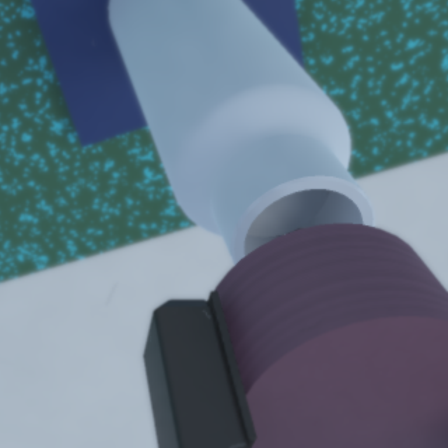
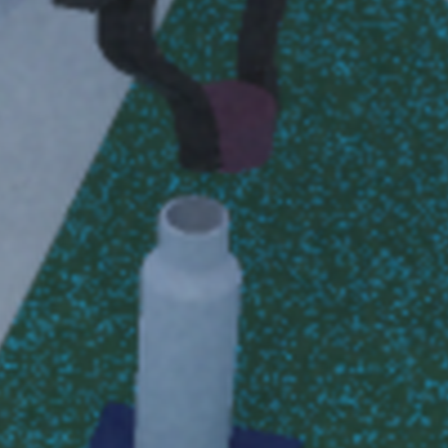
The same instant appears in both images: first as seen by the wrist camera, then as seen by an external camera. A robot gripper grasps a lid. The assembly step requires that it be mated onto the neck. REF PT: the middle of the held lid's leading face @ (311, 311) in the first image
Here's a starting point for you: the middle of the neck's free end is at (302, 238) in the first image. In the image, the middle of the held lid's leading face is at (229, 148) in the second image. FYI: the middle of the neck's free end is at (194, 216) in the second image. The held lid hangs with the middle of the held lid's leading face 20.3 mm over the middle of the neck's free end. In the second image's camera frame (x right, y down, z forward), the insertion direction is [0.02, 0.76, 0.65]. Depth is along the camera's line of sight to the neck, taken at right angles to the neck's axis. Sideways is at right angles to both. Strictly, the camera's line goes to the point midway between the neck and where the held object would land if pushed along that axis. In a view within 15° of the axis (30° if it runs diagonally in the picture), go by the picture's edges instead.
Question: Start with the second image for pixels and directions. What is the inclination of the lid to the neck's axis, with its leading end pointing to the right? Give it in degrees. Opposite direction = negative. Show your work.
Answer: Leading end at (229, 148)
10 mm back along its center line: (231, 116)
If it were straight, that would be at (231, 116)
The difference has a component of 0.0 px to the right
At about 3.88 px/mm, that's 0.0 / 3.88 = 0.0 mm
Its back end leans asin(0.0 / 10) = 0° that way
Answer: 0
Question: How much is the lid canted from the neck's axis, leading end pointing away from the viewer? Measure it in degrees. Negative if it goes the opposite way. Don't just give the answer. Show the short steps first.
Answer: Leading end at (229, 148)
10 mm back along its center line: (231, 116)
If it were straight, that would be at (231, 116)
The difference has a component of 0.0 px away from the viewer
At about 2.19 px/mm, that's 0.0 / 2.19 = 0.0 mm
Its back end leans asin(0.0 / 10) = 0° that way
Answer: 0
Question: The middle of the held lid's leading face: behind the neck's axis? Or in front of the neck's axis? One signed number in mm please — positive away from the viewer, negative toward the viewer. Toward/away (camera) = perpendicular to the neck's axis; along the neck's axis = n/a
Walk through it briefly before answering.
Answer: The second image: leading end at (229, 148), neck at (194, 216)
The first image: leading end at (311, 311), neck at (302, 238)
Let g be the gap along the axis, d the offset away from the second image's camera, and s the offset to the right in the second image
s ≈ 7.9 mm
In the second image it looks 18.3 mm out along the axis: 0.8 g + 0.6 d = 18.3
In the first image it looks -2.9 mm across the axis (right is positive): -1.0 d + 0.07 s = -2.9
Solving: g = 20.3 mm, d = 3.5 mm
Answer: 3.5
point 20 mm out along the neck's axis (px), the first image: (365, 343)
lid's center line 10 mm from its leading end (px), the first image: (349, 381)
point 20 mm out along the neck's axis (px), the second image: (198, 155)
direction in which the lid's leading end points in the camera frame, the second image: [0.02, 0.76, 0.65]
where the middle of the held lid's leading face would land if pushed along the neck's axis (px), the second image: (225, 209)
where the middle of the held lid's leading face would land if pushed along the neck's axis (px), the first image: (256, 207)
